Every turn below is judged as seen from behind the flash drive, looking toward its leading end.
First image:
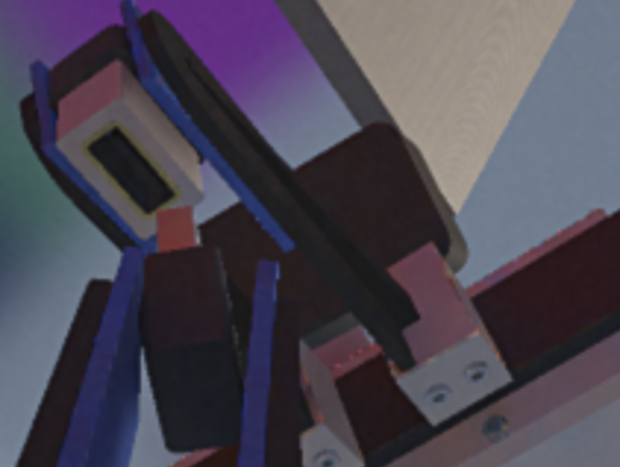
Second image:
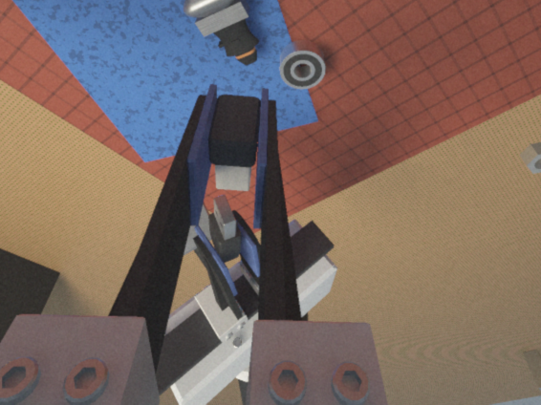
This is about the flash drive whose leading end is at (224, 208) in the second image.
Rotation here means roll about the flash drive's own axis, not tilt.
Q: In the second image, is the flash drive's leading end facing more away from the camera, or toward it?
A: Toward

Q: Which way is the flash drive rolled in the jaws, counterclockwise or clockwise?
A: Counterclockwise

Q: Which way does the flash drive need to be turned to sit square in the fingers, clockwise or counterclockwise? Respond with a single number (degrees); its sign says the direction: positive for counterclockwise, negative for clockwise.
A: -13
